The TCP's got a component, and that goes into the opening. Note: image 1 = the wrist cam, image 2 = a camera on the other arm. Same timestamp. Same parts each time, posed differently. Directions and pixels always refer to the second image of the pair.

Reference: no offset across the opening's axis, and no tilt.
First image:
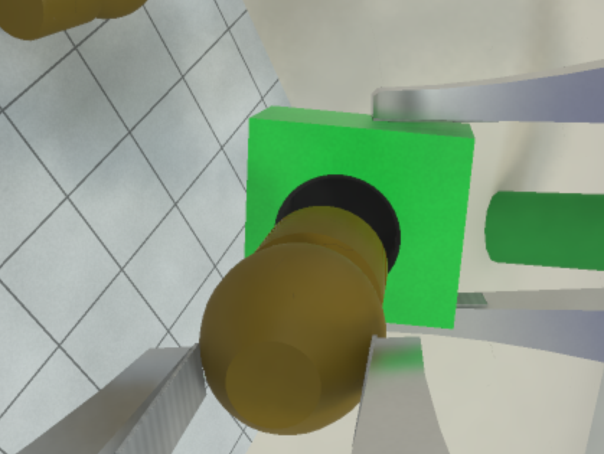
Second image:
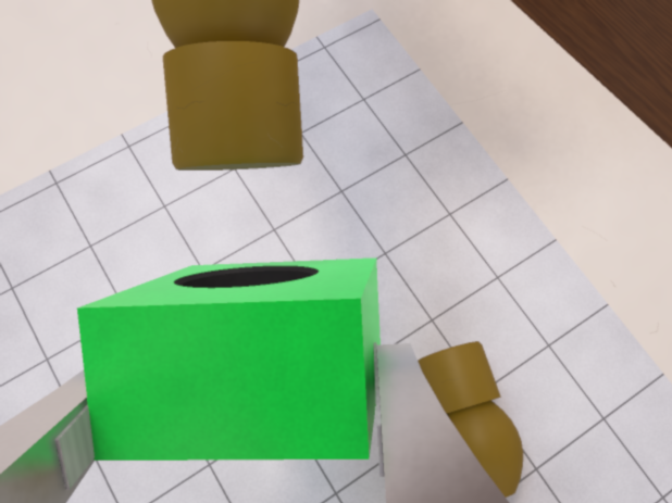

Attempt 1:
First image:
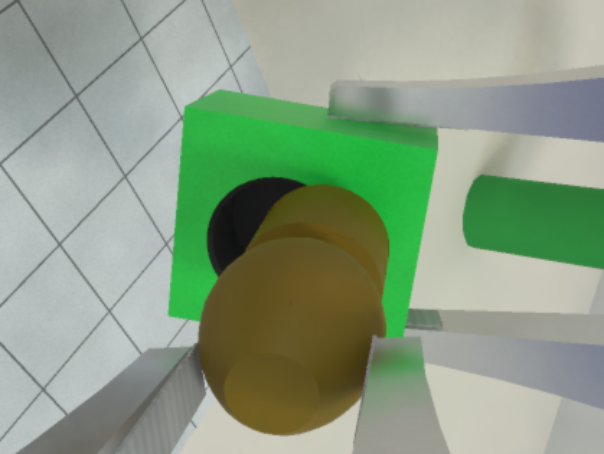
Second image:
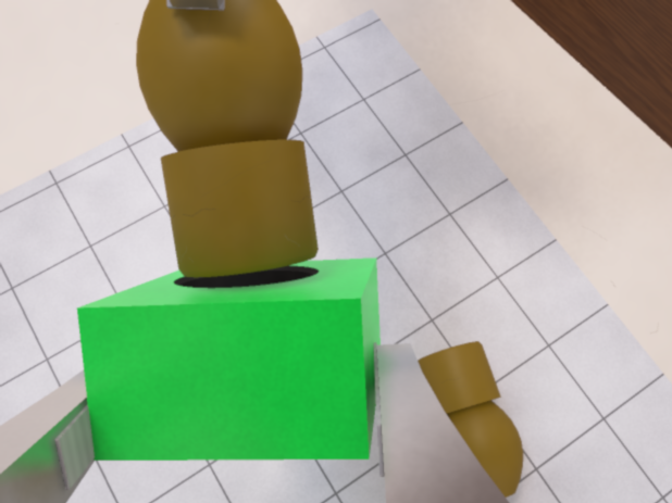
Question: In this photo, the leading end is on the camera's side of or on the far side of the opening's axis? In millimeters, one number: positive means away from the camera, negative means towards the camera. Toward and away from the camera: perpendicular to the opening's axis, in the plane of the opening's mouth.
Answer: -10.5
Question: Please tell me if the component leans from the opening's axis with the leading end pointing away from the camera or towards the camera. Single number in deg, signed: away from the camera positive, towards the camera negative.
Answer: -1

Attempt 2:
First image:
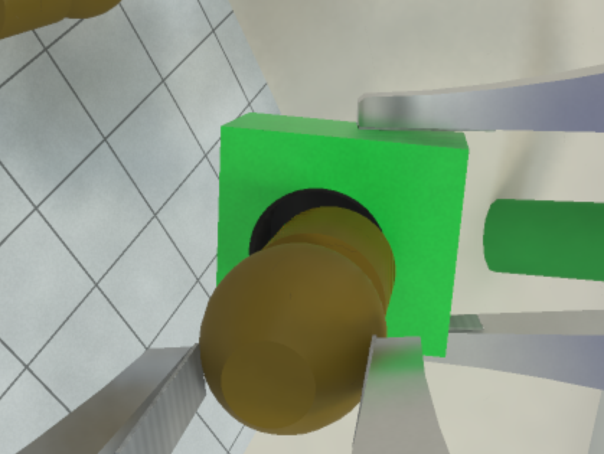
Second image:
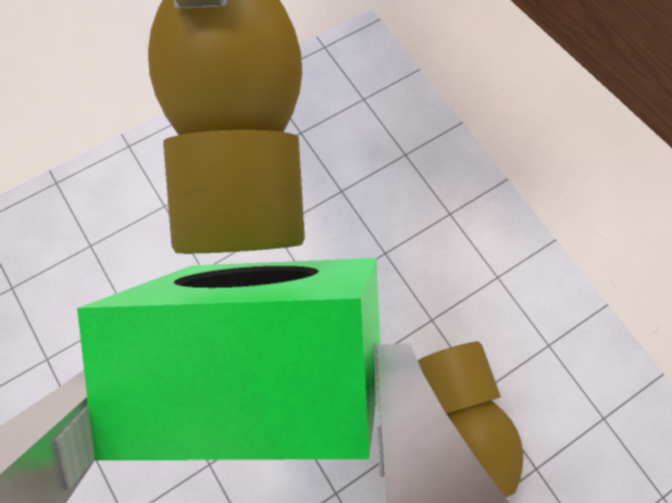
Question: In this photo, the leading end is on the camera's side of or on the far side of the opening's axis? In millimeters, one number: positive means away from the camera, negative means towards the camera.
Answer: -3.6
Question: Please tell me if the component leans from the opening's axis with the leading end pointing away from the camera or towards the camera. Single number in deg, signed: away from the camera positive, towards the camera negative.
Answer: -3
